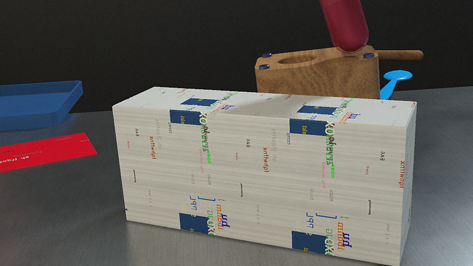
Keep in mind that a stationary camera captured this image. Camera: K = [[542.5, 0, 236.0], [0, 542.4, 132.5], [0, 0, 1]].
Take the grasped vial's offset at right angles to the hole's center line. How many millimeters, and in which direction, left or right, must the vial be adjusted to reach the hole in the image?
31 mm, left
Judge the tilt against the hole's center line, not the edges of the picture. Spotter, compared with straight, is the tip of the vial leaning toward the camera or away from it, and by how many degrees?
Away from the camera, 4°
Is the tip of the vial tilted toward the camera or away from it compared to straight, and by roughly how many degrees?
Away from the camera, 4°
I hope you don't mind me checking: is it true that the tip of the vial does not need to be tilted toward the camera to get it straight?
No
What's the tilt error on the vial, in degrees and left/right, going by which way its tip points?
12° right
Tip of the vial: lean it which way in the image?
Left
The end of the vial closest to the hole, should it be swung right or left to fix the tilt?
It should be swung left.
